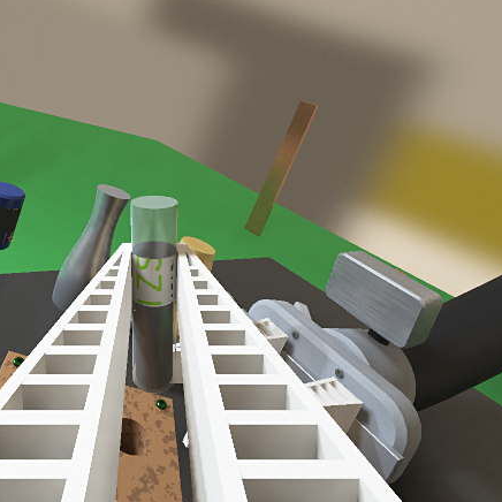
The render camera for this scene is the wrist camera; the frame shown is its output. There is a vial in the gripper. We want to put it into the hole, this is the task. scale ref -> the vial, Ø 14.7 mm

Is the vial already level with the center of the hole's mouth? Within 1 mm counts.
no
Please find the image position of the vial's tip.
x=154, y=379
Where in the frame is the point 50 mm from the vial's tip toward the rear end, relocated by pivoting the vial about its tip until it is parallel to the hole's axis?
x=208, y=251
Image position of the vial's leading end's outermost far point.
x=158, y=367
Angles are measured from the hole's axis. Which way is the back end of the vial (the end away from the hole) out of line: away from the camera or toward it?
Toward it
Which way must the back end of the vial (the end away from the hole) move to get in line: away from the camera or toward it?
Away from the camera
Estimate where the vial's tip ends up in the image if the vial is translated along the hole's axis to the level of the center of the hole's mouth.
x=130, y=436
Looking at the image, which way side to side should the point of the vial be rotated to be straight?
Left
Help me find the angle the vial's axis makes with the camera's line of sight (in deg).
51°
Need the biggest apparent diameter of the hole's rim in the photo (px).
44 px
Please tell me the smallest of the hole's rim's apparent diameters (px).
33 px
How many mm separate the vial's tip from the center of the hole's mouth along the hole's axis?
24.6 mm
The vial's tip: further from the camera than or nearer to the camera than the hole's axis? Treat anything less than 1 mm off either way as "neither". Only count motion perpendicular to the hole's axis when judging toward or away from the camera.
neither
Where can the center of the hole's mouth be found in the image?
x=129, y=435
